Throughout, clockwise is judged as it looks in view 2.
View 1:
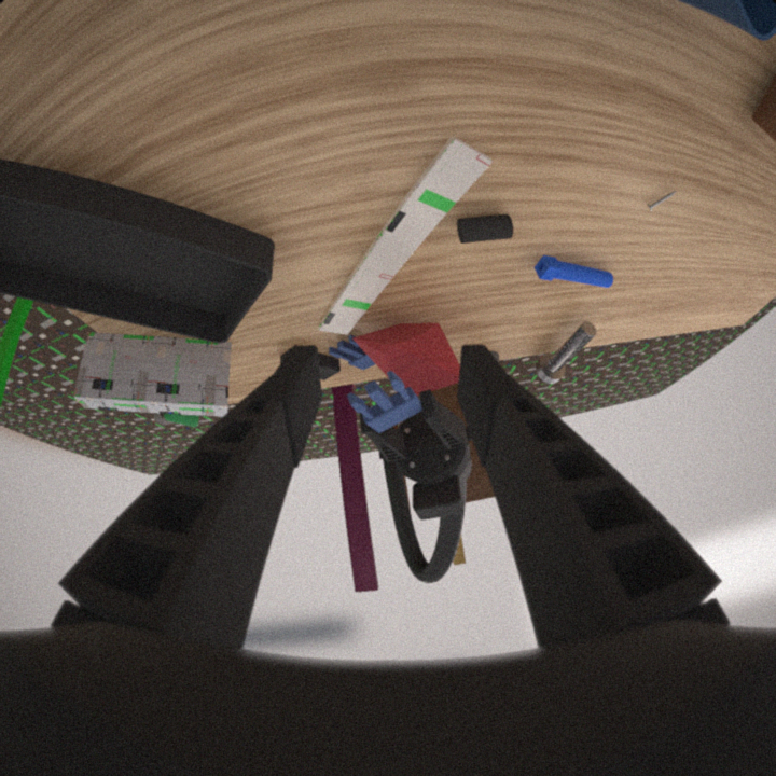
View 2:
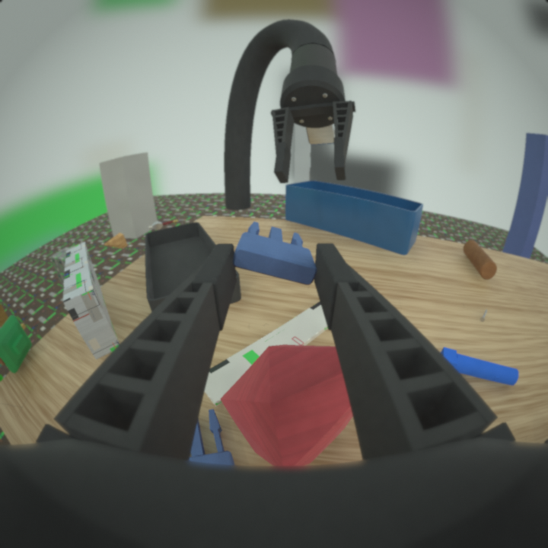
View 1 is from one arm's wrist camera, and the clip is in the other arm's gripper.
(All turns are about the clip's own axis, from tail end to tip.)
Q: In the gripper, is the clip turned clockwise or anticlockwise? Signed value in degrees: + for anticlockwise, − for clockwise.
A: -16
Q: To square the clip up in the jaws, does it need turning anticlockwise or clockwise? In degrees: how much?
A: 16 degrees anticlockwise
